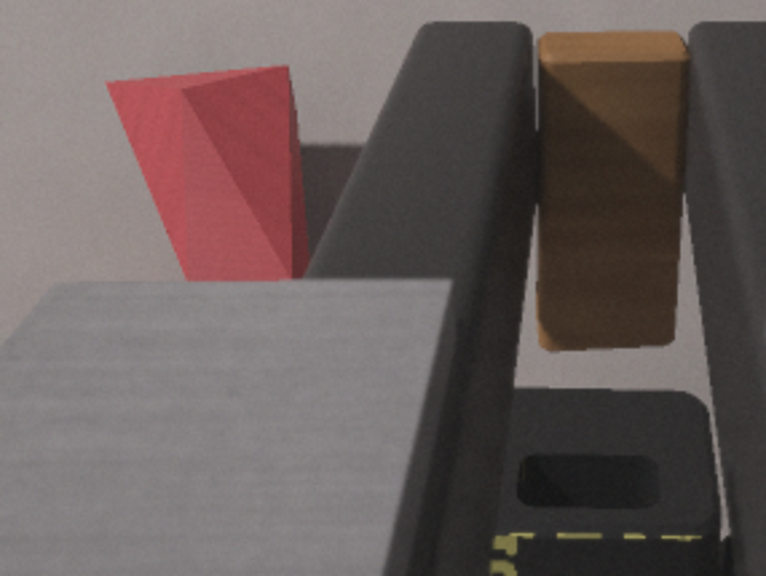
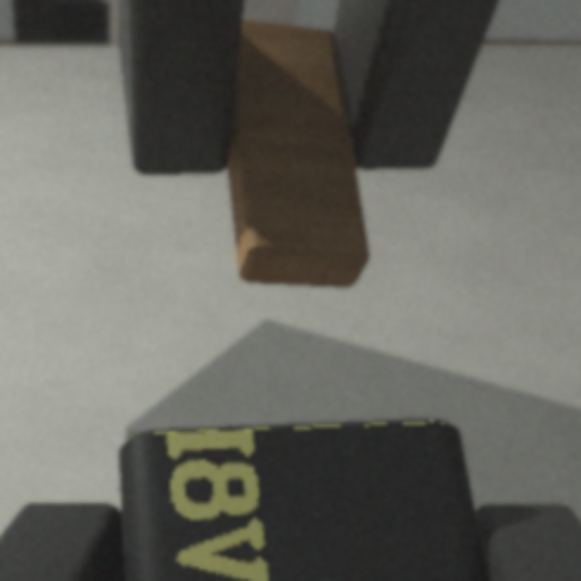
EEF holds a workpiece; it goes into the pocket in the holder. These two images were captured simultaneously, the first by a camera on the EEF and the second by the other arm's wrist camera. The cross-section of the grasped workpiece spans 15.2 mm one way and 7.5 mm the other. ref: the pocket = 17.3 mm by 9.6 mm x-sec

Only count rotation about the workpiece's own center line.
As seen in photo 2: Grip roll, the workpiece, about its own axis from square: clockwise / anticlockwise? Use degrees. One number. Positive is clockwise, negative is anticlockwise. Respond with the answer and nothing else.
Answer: 7

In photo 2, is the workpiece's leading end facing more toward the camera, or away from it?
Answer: toward
